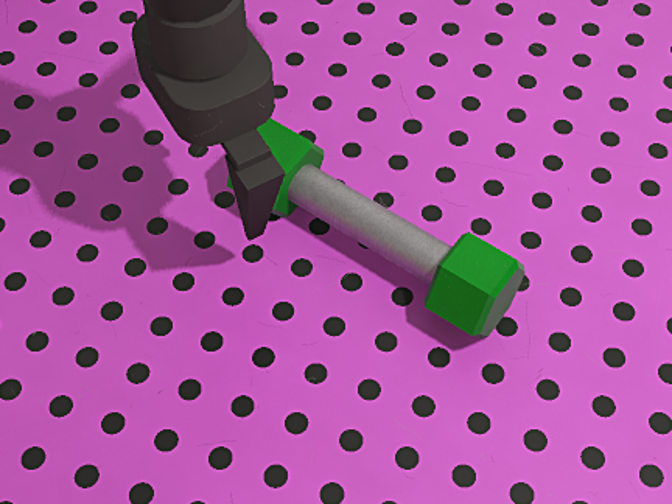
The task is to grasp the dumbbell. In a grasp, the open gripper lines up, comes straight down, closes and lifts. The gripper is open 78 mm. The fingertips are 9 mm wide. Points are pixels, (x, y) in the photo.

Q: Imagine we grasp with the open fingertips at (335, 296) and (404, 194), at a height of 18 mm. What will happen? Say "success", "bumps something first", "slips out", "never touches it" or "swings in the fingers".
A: success
